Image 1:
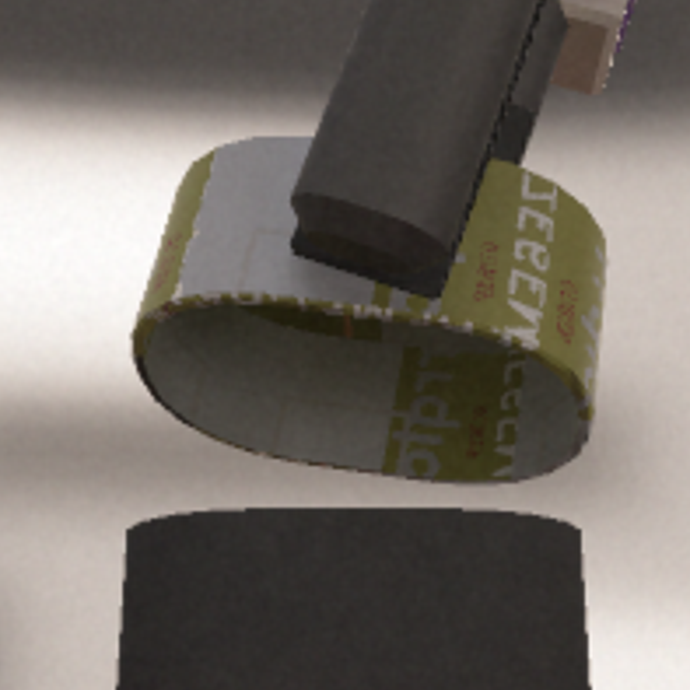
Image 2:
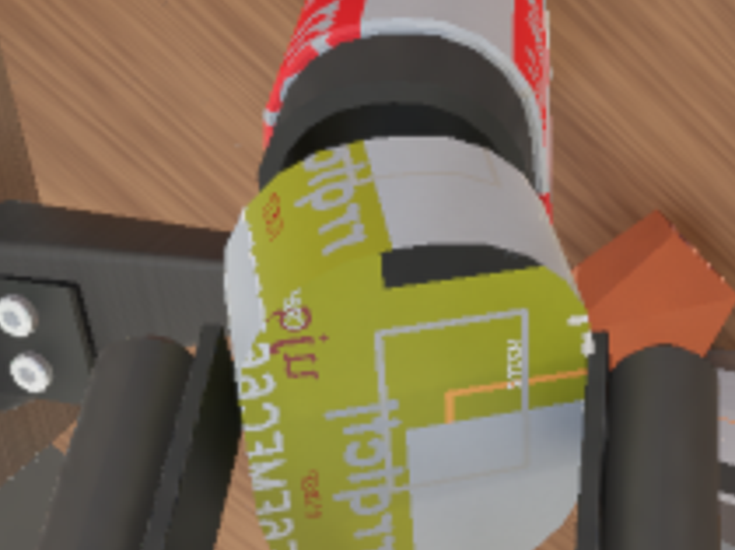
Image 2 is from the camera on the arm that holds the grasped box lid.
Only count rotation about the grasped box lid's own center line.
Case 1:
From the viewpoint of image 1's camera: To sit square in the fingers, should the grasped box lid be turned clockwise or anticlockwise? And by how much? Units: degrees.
Clockwise, 2 degrees

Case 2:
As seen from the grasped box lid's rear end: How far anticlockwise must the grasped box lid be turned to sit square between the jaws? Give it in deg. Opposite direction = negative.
2

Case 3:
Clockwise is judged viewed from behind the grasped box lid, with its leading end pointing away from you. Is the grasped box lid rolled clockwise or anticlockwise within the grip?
Clockwise

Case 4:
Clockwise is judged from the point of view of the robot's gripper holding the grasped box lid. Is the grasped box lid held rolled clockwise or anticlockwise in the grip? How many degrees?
Clockwise, 2 degrees
